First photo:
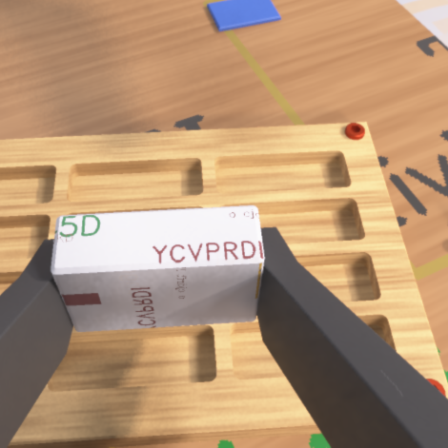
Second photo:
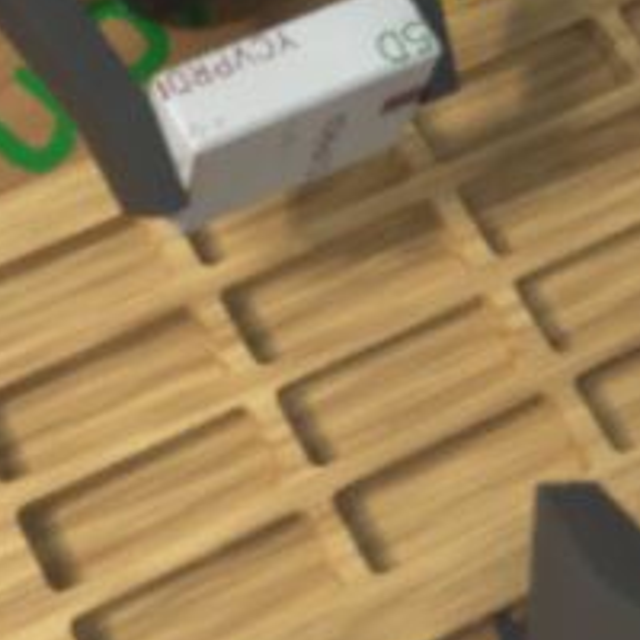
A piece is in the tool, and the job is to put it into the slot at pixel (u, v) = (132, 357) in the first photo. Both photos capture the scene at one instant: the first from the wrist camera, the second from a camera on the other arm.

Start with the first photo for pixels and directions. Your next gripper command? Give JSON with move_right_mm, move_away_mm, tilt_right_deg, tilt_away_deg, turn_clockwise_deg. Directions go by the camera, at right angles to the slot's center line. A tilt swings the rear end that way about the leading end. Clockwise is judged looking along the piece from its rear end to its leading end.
{"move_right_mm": -10.6, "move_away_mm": -1.2, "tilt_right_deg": 0, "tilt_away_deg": 1, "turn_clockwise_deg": 0}
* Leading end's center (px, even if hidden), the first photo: (165, 301)
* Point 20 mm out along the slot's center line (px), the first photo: (124, 324)
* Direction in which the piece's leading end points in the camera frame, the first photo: [0.00, 0.62, 0.78]
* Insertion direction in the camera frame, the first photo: [0.00, 0.64, 0.77]
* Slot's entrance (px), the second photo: (292, 186)
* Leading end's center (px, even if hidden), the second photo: (271, 156)
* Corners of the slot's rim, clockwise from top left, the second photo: (162, 196), (376, 106), (419, 176), (203, 270)
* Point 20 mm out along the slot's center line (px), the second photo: (311, 133)
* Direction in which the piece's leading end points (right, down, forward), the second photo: [-0.07, 0.38, 0.92]
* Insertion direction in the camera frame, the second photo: [-0.08, 0.37, 0.93]
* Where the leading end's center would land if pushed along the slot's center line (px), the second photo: (249, 221)
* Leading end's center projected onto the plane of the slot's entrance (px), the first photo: (171, 344)
